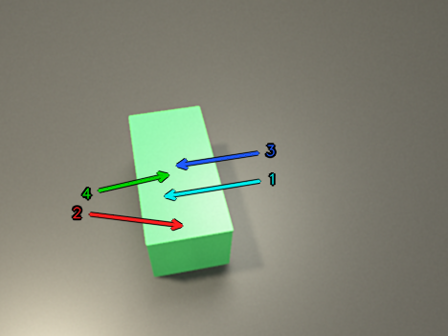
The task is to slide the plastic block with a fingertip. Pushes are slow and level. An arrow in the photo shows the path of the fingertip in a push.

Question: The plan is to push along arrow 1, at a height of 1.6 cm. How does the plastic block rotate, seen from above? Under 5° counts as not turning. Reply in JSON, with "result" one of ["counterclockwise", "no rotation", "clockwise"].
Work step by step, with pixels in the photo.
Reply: The push goes from (259, 181) to (166, 196).
In the photo, it goes mostly left.
The center of mass is at (177, 187). Projected to the push's height, it's at (178, 194).
The push's line passes through the center of mass.
Pushing left, through the center of mass, slides it with almost no turn.
Answer: {"result": "no rotation"}
